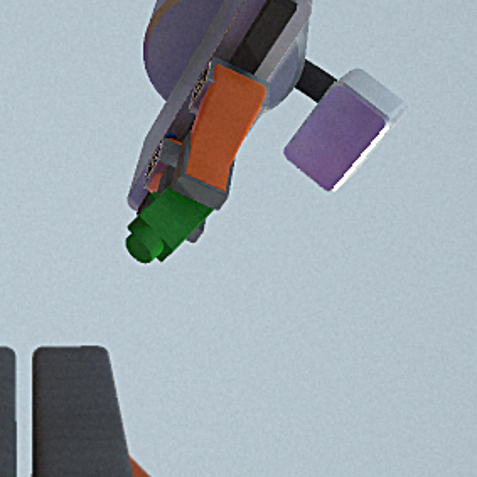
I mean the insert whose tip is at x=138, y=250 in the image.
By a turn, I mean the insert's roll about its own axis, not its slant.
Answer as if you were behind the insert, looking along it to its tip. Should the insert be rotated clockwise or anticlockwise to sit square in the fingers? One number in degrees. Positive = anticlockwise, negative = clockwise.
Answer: -9.6

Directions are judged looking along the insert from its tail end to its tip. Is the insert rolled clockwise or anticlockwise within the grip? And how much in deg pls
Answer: 9.6° anticlockwise

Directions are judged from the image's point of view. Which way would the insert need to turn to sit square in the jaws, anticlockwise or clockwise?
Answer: Anticlockwise
